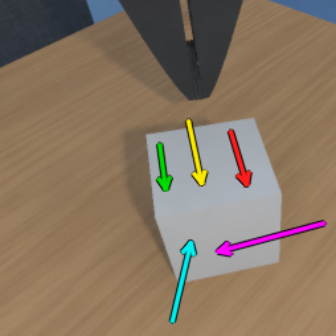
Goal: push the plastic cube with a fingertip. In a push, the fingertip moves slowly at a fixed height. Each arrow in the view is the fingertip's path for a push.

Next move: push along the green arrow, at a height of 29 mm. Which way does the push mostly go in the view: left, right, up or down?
down

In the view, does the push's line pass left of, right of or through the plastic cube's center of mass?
Left of it

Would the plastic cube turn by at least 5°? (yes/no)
yes
